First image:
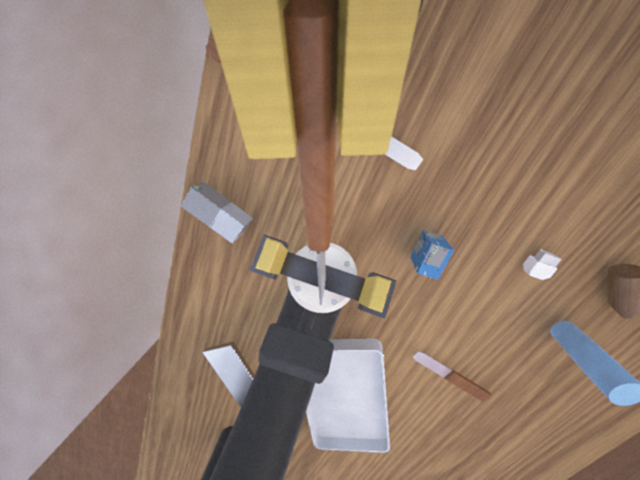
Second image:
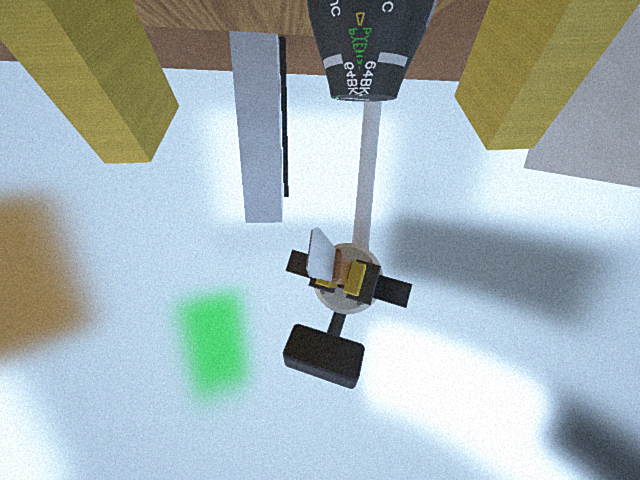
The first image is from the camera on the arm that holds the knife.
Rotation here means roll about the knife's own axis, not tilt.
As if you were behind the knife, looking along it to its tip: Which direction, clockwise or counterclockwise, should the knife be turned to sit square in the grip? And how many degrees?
Counterclockwise, 9°
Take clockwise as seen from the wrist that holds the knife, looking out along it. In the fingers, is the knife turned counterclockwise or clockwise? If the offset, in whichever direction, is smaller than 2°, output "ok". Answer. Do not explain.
Clockwise
